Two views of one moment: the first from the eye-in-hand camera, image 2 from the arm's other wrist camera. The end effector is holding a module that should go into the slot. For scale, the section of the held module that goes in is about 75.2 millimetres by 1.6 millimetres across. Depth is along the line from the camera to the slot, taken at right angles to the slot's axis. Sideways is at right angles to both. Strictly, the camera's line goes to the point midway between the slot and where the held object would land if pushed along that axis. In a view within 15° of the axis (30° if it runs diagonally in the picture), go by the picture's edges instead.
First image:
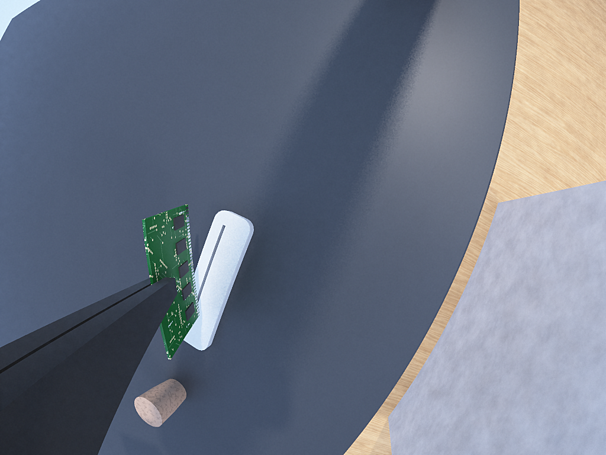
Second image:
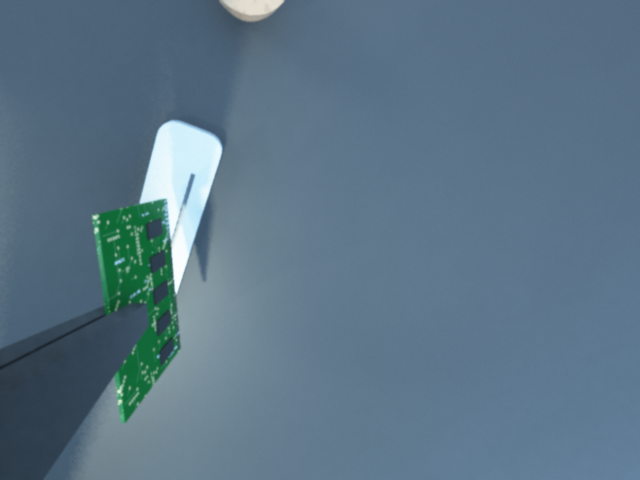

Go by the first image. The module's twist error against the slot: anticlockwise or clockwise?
The twist error is anticlockwise.
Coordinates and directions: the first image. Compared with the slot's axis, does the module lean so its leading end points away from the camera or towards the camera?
Away
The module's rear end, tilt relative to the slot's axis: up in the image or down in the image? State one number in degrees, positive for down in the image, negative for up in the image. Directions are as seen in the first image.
15
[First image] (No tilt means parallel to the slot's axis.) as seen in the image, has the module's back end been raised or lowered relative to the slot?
it's been lowered.
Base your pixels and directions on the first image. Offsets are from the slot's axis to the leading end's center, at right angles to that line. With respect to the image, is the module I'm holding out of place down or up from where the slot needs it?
up
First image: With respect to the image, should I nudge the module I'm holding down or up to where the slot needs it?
down
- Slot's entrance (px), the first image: (205, 275)
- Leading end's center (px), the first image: (191, 262)
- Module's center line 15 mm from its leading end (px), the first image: (182, 271)
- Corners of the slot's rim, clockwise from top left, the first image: (222, 226), (224, 227), (192, 319), (190, 318)
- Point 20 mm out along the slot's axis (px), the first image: (189, 280)
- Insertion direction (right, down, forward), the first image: [0.20, -0.01, 0.98]
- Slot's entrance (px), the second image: (172, 243)
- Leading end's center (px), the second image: (172, 276)
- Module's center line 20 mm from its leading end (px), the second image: (153, 291)
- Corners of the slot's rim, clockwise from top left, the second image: (190, 175), (195, 176), (156, 302), (152, 301)
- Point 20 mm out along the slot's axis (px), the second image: (164, 261)
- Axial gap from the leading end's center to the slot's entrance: 15 mm
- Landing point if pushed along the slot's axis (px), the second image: (178, 261)
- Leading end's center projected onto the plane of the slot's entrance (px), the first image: (204, 260)
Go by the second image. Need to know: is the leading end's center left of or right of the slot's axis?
Right
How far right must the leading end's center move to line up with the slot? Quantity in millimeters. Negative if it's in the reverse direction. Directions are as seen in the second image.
-6
